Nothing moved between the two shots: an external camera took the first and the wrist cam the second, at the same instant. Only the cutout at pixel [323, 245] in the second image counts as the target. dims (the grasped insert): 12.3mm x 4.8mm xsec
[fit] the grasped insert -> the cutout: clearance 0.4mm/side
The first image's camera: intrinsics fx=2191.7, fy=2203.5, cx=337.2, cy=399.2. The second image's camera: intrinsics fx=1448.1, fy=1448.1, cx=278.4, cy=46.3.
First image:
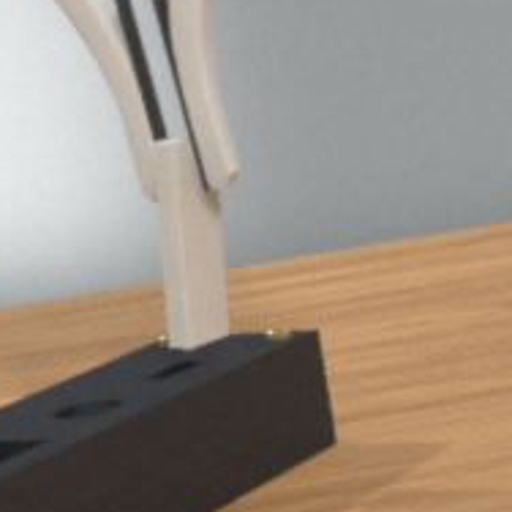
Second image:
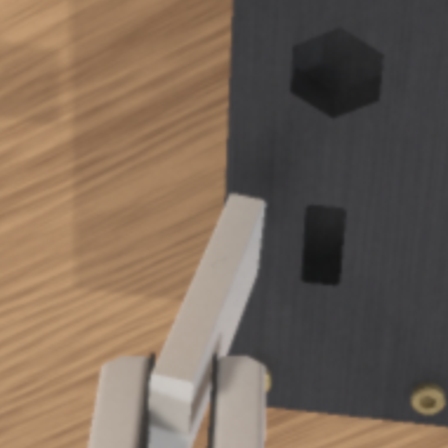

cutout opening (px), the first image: [173, 370]
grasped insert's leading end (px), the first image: [199, 340]
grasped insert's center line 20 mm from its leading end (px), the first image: [191, 229]
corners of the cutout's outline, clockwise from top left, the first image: [140, 379], [180, 362], [205, 361], [165, 378]
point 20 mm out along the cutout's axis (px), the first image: [154, 263]
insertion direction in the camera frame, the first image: [0.16, 0.97, 0.21]
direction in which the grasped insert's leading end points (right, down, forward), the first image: [0.06, 0.97, 0.24]
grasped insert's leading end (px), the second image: [243, 235]
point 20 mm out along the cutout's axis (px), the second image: [310, 337]
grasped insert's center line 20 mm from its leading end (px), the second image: [205, 329]
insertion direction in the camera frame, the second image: [0.10, -0.45, 0.88]
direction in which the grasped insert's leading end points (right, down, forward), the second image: [0.21, -0.46, 0.86]
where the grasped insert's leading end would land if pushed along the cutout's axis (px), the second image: [249, 208]
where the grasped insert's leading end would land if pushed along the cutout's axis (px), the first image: [205, 374]
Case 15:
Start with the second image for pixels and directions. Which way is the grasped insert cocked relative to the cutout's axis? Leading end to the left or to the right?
right
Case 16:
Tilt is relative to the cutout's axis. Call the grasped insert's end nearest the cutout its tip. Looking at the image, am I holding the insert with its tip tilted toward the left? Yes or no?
No
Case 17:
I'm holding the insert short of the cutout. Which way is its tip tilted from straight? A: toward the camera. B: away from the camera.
A
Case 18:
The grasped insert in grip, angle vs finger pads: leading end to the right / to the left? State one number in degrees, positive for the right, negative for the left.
12
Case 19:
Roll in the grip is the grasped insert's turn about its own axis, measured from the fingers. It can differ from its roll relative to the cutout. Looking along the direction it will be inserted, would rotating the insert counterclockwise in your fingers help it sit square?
Yes
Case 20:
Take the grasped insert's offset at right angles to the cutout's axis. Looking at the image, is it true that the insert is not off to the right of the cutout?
Yes
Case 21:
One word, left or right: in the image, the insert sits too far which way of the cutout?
left
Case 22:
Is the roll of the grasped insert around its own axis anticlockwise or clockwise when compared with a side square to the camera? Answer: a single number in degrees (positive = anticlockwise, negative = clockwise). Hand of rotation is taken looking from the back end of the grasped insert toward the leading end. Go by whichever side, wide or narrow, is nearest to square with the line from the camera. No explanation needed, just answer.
13
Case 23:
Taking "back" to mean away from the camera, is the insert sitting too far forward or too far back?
too far forward
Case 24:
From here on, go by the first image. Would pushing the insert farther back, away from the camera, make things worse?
No
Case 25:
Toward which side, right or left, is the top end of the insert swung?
right
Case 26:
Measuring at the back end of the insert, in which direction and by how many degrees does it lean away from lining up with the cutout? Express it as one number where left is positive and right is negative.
-6°
